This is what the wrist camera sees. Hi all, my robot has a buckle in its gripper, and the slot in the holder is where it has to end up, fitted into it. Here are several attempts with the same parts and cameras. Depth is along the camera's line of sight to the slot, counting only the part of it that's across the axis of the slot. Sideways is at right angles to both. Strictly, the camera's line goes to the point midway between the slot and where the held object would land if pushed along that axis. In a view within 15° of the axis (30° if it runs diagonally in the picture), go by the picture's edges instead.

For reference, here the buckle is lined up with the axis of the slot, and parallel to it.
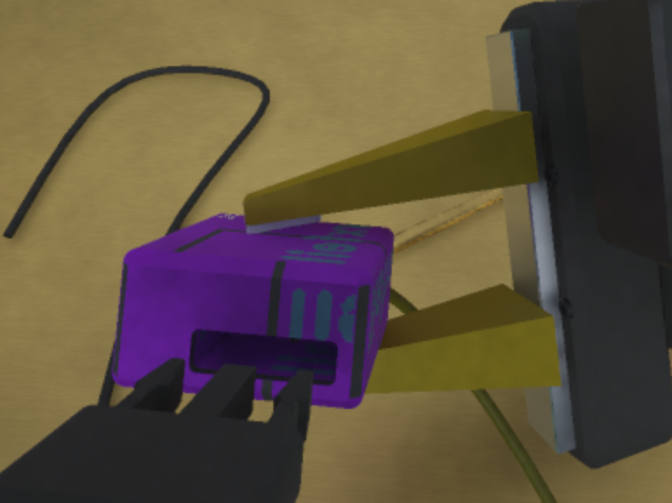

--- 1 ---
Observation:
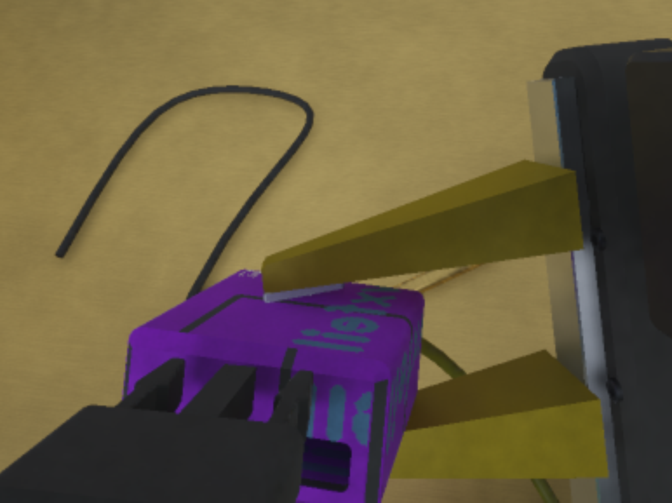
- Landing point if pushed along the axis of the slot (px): (249, 377)

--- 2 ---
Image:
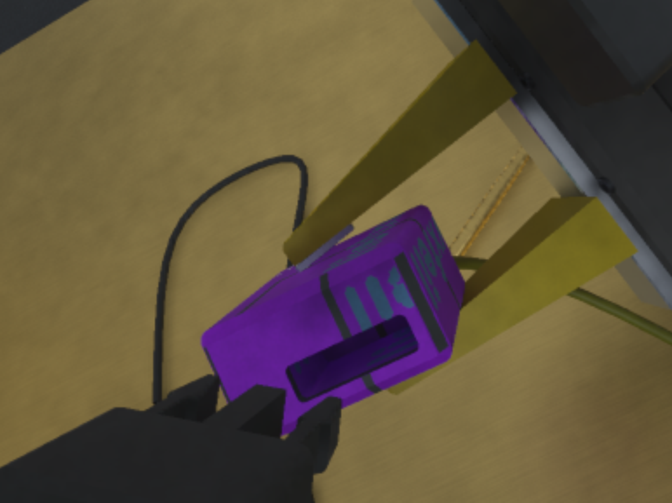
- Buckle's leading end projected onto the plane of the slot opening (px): (314, 349)

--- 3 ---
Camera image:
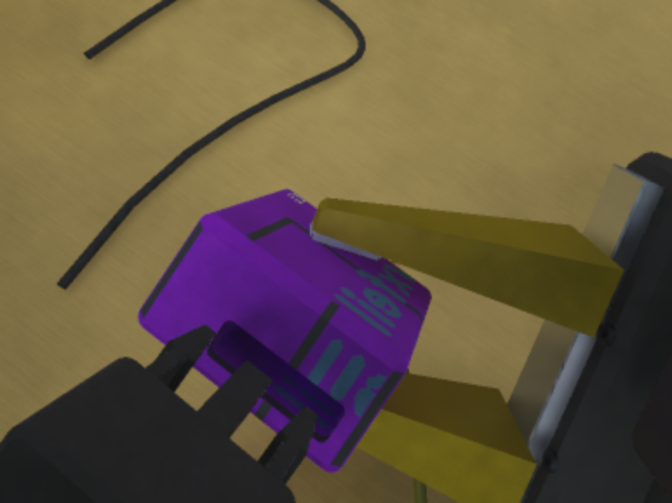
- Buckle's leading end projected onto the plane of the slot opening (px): (272, 359)

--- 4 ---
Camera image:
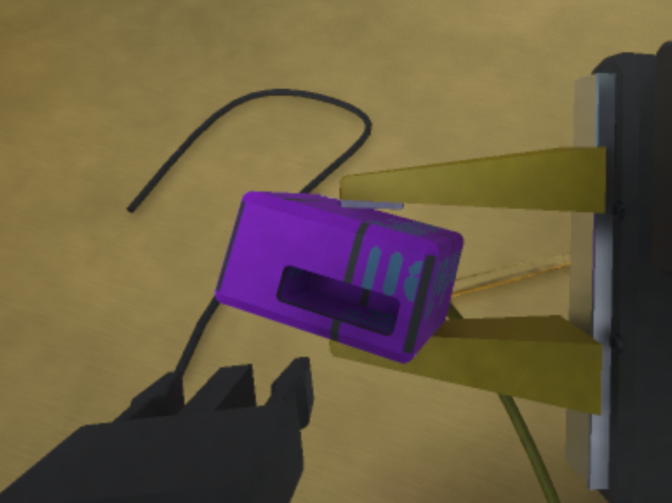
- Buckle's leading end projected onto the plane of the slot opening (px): (310, 344)

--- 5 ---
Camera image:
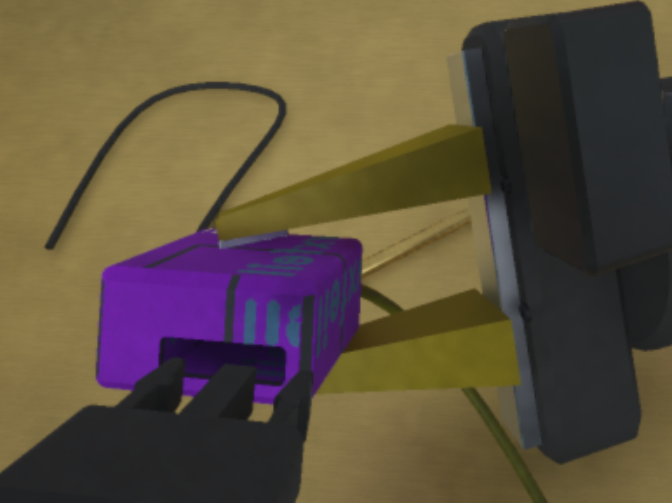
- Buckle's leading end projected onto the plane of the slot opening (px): (290, 333)

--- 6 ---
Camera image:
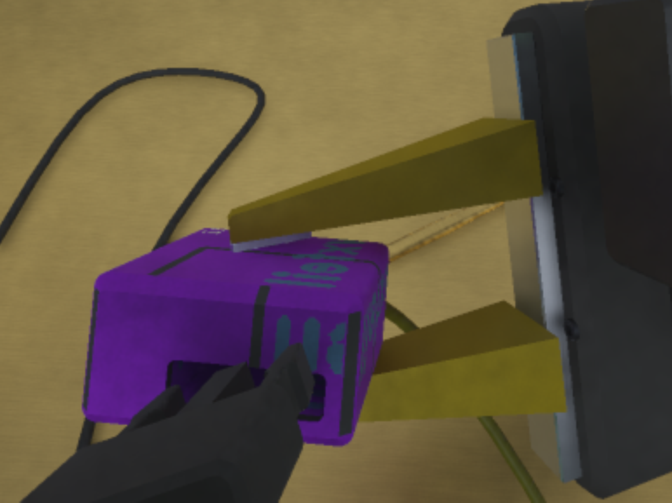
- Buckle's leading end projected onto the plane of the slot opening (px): (246, 377)
